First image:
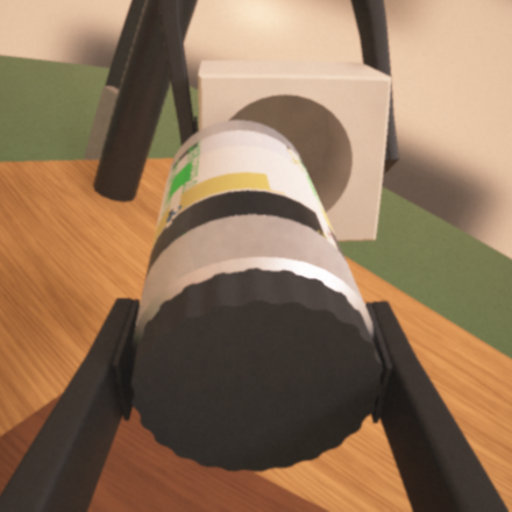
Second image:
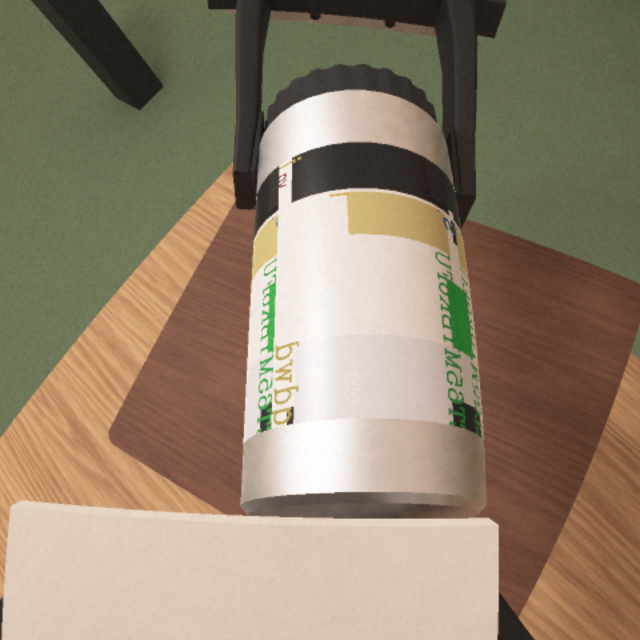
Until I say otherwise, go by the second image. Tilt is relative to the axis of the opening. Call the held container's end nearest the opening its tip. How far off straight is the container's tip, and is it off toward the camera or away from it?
2°, toward the camera
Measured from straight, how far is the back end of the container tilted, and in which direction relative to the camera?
2°, away from the camera
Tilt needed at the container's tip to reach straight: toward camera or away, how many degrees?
Away, 2°
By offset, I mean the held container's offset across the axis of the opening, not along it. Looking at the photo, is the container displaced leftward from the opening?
No
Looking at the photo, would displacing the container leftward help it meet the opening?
Yes
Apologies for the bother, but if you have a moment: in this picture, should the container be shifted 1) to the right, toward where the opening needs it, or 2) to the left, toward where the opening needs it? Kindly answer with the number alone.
2
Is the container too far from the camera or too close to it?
Too far from the camera, by 10.0 mm.
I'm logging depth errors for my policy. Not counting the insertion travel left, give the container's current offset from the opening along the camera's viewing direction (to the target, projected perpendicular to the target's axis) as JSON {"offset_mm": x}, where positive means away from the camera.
{"offset_mm": 10.0}
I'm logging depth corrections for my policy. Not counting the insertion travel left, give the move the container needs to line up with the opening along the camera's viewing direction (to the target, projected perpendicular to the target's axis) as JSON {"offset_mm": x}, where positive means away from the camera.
{"offset_mm": -10.0}
